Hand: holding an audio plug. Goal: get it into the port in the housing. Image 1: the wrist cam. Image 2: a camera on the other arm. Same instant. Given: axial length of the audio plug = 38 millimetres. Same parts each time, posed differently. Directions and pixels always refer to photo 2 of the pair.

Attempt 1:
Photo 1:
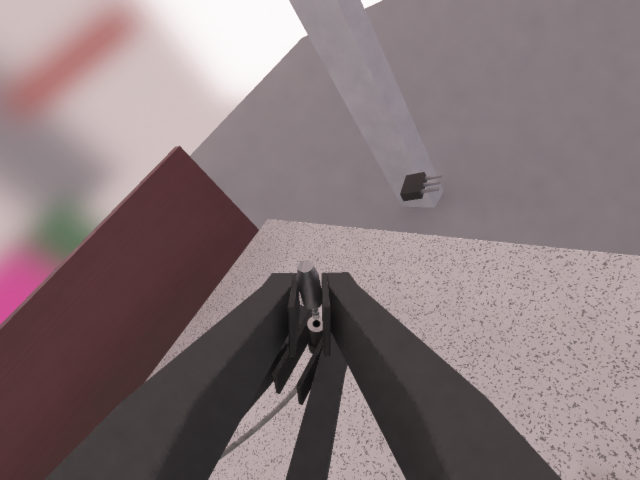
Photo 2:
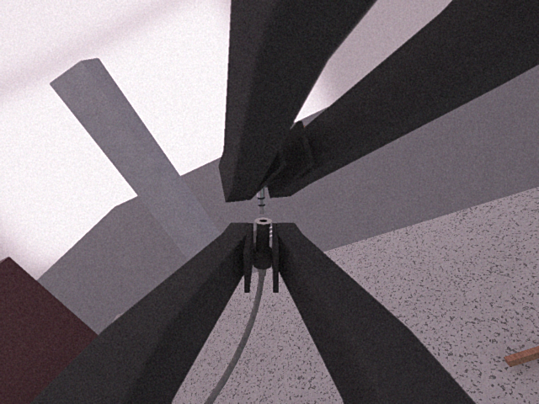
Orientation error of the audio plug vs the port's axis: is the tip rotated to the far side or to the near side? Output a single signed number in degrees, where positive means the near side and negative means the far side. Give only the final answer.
-2.0
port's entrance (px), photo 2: (263, 220)
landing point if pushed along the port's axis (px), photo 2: (262, 219)

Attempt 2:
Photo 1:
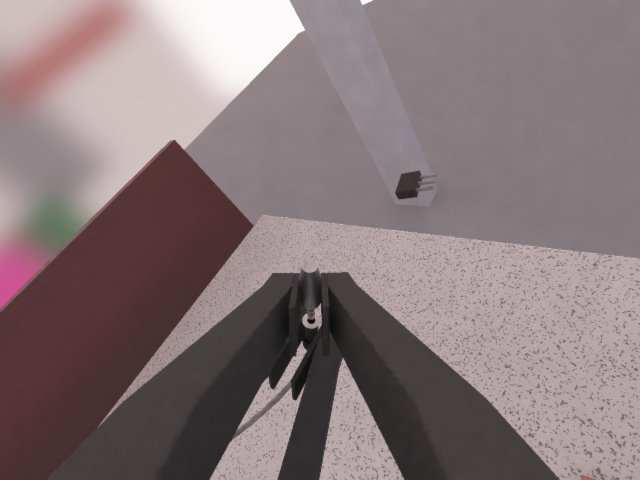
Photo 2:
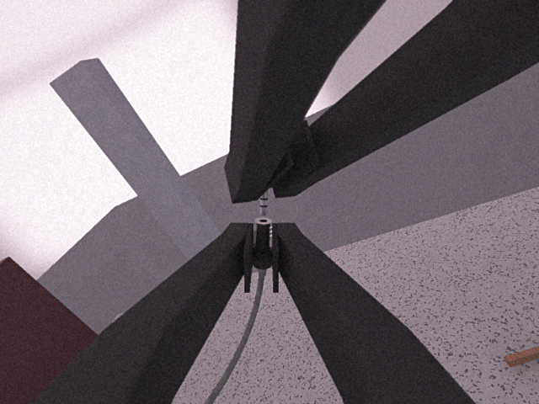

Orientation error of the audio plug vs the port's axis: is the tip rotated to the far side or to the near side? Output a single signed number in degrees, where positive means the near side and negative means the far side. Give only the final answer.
0.0
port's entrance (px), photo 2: (263, 220)
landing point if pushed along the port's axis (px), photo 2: (263, 220)

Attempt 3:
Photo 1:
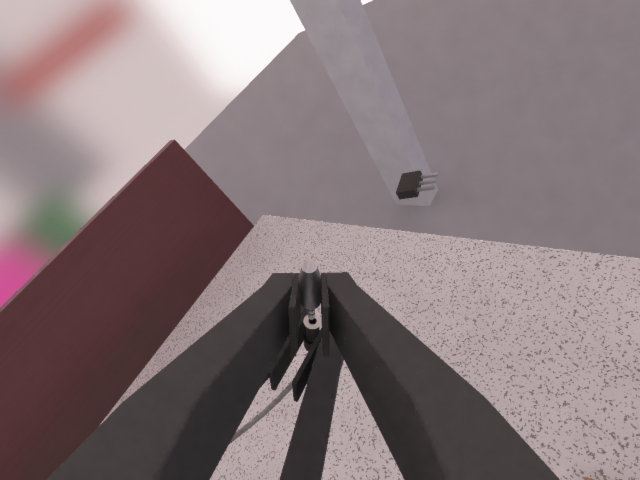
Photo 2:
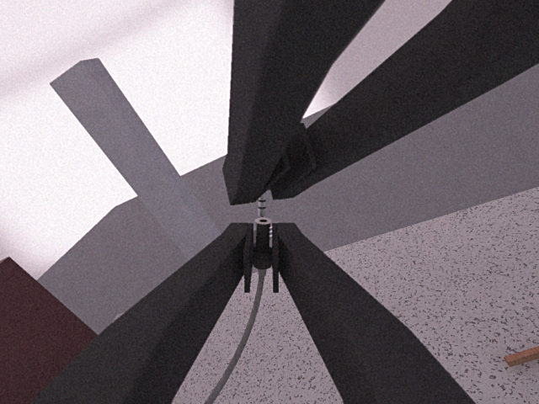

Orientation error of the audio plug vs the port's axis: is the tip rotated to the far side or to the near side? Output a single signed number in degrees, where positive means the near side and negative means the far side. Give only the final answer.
-0.5
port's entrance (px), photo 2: (263, 220)
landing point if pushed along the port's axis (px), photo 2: (261, 220)
